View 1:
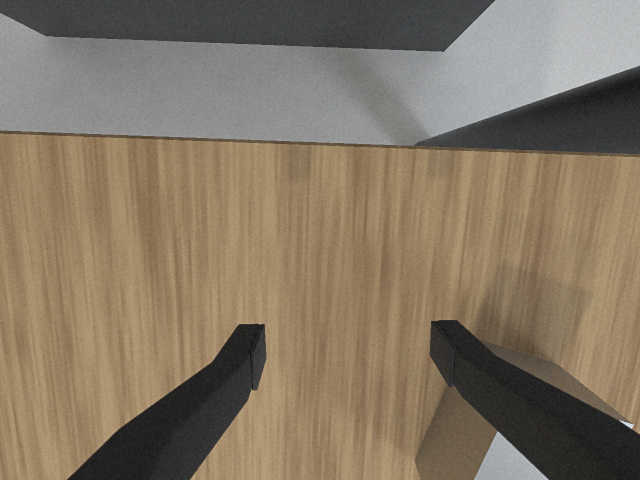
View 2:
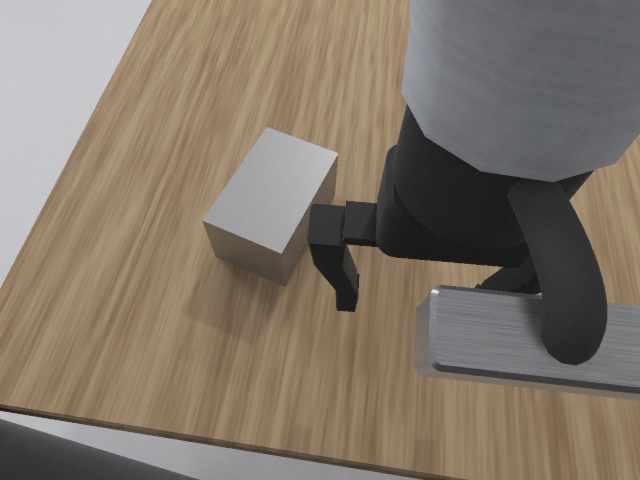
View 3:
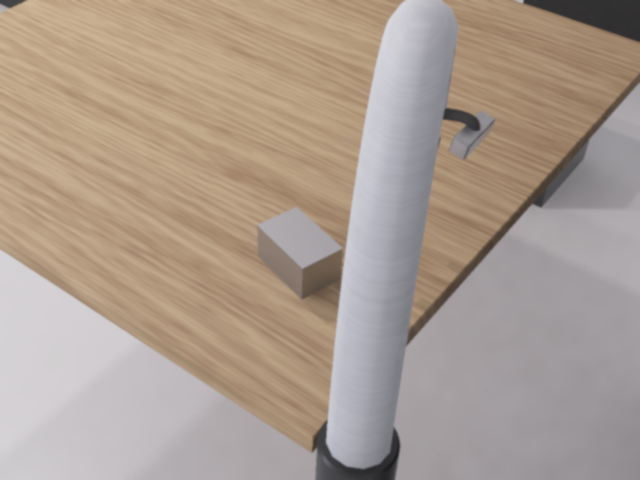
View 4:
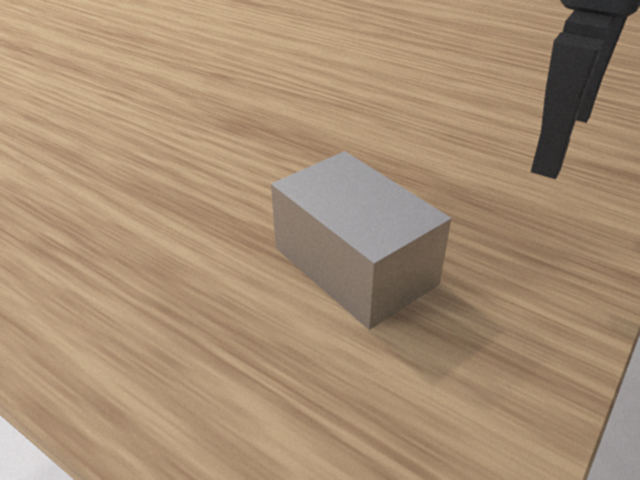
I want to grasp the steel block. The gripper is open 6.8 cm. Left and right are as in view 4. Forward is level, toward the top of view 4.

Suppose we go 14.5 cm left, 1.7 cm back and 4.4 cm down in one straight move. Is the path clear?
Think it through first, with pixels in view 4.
Path of the gripper's tip: [562, 142] to [339, 213]
Height above the table: 7.7 cm to 3.3 cm
After 7.3 cm, a finger hits the steel block at [423, 200].
Answer: No.
